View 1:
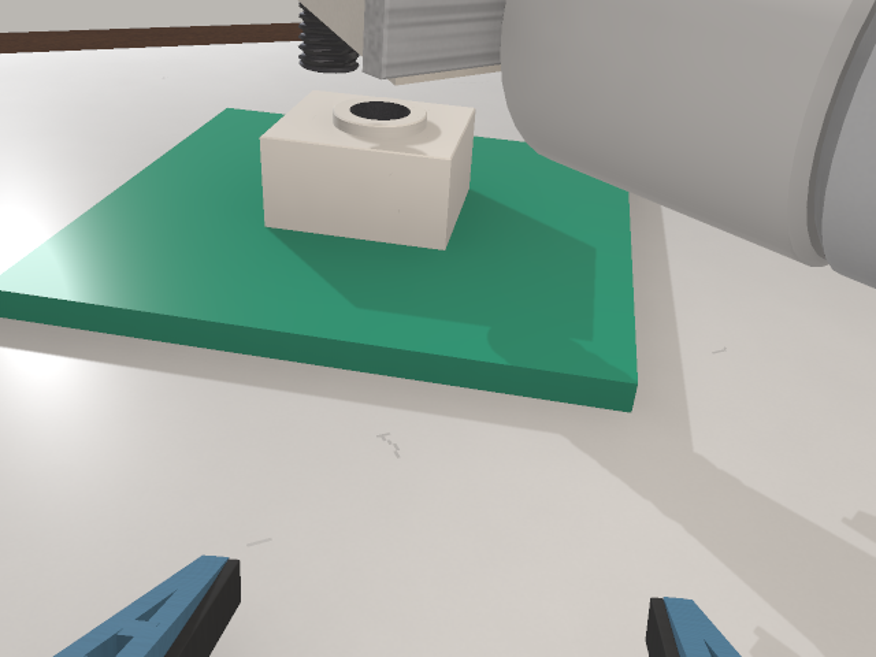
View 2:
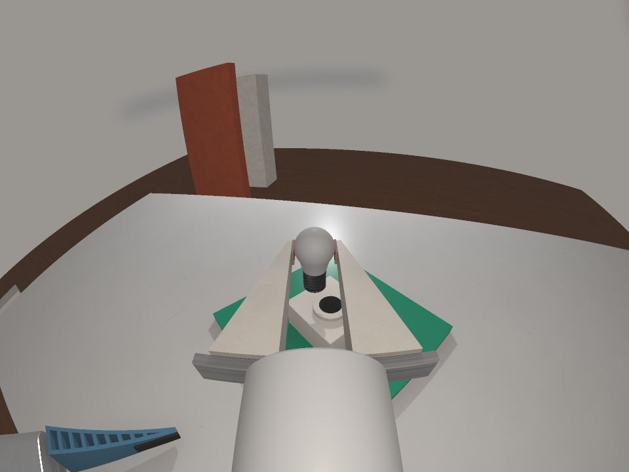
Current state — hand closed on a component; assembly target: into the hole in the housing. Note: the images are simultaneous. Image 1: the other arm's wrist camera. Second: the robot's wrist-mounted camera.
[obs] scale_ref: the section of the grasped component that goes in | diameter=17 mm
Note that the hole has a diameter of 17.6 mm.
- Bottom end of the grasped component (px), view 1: (328, 66)
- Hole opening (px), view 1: (380, 110)
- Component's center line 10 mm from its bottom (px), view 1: (329, 29)
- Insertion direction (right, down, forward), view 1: [-0.06, 0.85, 0.53]
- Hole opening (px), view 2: (330, 304)
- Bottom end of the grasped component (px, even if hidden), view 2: (314, 285)
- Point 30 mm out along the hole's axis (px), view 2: (330, 274)
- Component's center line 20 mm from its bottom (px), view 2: (314, 264)
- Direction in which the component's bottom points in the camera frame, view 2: [0.01, 0.84, 0.54]
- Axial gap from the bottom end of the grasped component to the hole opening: 11.9 mm
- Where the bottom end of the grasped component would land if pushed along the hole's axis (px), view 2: (315, 296)
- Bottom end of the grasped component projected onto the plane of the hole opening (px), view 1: (329, 108)
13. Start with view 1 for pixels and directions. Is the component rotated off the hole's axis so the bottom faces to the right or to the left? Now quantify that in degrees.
2° left
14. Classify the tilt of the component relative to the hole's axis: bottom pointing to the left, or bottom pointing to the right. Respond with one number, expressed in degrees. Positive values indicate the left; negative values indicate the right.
2
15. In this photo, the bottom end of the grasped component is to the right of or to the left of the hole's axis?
Left
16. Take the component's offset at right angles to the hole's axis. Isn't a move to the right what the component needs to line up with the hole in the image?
Yes
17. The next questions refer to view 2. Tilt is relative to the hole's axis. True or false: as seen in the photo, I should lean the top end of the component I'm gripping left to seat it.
True
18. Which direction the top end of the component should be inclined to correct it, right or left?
It should be inclined to the left.
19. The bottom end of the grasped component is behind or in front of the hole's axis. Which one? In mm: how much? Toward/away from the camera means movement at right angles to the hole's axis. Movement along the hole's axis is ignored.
8.8 mm behind
